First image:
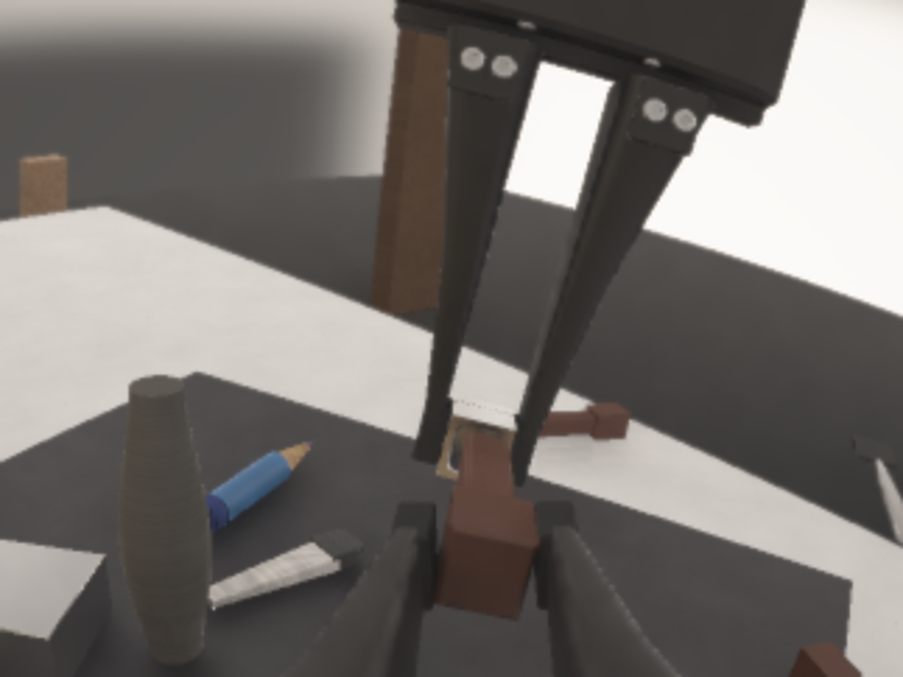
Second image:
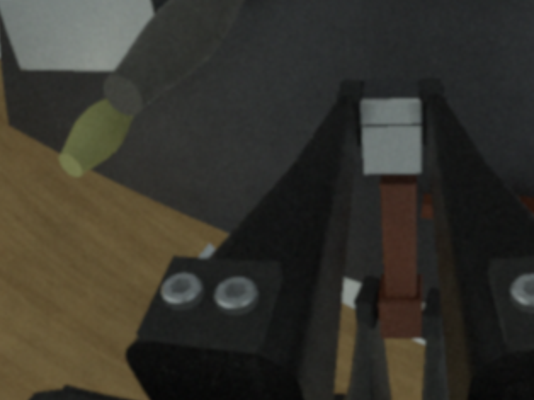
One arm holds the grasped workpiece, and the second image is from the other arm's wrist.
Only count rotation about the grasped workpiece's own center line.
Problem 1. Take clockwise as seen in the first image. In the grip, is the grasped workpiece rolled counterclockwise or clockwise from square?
Clockwise
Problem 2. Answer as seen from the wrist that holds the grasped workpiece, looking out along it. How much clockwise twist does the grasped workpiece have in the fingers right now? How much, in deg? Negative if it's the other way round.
14
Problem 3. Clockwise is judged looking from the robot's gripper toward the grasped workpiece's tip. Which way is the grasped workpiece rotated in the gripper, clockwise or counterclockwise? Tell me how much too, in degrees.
14 deg clockwise
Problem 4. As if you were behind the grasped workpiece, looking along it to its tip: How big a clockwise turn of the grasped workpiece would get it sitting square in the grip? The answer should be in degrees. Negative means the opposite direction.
-14
